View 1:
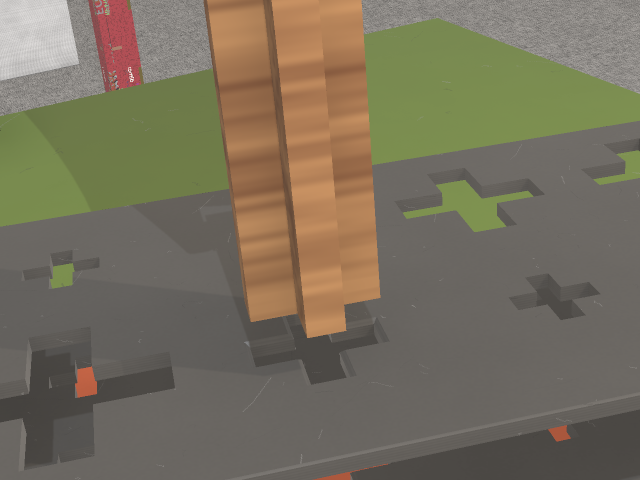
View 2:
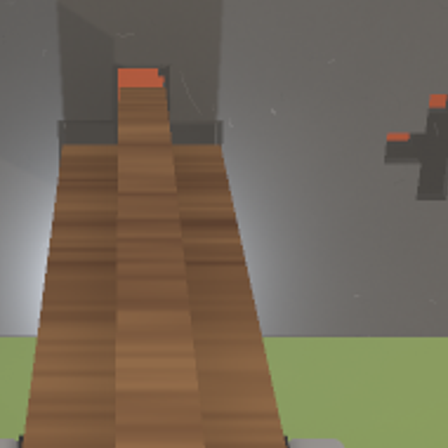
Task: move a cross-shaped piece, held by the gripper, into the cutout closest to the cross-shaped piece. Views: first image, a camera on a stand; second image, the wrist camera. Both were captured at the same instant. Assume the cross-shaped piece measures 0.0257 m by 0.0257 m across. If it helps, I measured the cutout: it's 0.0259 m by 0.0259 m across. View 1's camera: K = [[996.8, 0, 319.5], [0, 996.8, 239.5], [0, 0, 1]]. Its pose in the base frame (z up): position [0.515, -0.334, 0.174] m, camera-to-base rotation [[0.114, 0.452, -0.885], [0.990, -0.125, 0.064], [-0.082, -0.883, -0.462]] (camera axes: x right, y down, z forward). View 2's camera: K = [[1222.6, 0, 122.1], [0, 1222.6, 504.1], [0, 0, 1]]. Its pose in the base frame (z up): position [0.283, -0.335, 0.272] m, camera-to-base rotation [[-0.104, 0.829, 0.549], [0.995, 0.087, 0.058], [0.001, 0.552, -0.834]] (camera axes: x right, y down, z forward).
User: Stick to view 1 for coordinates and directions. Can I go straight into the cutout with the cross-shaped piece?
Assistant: Yes. It's lined up and straight, so slide it straight in.
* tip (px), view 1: (312, 300)
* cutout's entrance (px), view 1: (316, 341)
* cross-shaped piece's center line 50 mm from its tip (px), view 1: (287, 53)
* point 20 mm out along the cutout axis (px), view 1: (307, 254)
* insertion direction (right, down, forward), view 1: [0.08, 0.88, 0.46]
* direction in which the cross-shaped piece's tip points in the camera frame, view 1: [0.08, 0.88, 0.46]
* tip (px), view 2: (141, 166)
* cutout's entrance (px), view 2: (140, 148)
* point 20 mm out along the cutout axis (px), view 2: (141, 187)
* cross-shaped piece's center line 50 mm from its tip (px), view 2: (146, 290)
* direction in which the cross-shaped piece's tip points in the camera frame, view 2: [0.00, -0.55, 0.83]
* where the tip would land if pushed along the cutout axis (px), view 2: (140, 148)
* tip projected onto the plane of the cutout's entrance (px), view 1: (316, 341)
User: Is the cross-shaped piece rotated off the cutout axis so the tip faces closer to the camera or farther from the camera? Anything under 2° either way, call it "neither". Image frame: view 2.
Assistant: neither
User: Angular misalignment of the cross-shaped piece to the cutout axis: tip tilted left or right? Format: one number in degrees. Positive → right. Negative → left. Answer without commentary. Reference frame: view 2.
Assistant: 0
